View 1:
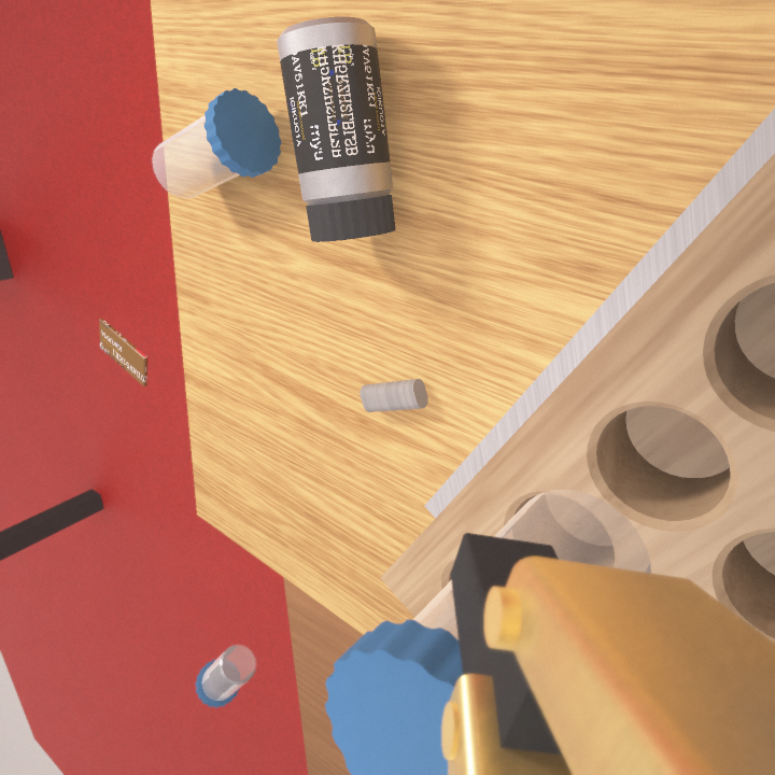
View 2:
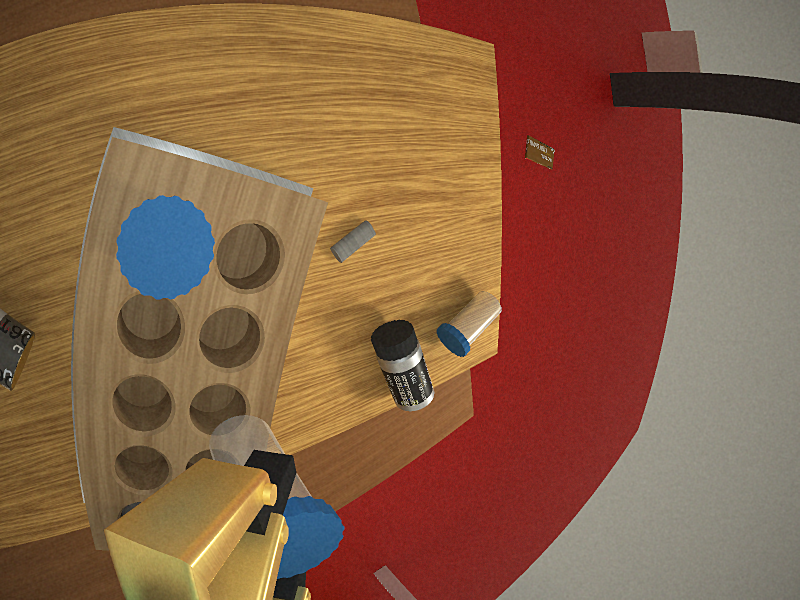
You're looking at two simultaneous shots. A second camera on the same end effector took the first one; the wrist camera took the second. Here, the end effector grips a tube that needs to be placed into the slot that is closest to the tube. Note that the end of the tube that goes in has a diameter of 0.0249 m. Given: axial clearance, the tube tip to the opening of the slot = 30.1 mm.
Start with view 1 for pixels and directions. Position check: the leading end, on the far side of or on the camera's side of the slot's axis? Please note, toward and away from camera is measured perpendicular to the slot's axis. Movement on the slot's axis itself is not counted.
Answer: far side
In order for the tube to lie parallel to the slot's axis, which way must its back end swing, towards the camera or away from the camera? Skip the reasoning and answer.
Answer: away
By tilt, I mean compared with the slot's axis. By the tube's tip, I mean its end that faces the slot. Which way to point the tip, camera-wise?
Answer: Toward the camera.
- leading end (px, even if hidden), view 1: [580, 550]
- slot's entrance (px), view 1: [656, 467]
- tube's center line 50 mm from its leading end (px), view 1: [430, 758]
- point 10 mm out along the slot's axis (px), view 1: [642, 489]
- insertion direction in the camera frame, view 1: [0.61, -0.33, 0.72]
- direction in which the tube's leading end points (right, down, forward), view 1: [0.60, -0.29, 0.74]
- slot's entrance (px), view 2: [218, 412]
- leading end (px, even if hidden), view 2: [240, 441]
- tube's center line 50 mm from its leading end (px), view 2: [293, 544]
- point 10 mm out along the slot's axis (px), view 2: [223, 425]
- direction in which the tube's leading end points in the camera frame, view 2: [-0.59, -0.30, 0.75]
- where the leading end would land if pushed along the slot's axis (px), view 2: [224, 401]
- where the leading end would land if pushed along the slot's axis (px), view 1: [631, 477]
